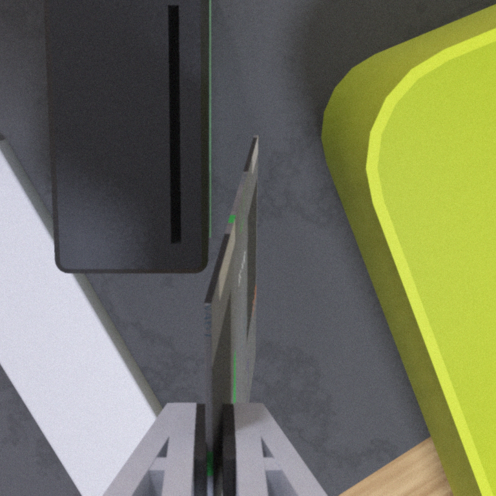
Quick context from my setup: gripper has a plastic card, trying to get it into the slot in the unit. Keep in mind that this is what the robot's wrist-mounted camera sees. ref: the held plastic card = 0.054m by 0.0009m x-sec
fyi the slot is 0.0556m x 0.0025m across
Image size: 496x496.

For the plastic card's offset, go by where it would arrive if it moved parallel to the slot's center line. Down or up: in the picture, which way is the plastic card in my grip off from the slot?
down
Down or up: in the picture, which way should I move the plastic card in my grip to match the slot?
up
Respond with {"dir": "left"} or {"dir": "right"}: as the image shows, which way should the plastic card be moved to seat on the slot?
{"dir": "left"}
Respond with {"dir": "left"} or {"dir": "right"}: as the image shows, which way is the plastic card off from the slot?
{"dir": "right"}
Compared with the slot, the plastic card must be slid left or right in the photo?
Left
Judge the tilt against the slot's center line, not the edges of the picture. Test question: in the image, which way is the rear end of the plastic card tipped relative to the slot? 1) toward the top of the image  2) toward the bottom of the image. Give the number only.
2
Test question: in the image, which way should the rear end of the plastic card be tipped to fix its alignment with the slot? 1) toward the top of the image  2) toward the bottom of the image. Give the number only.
1
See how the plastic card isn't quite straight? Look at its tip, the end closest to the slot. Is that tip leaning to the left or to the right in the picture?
Right
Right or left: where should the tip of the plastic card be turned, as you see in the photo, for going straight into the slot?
left
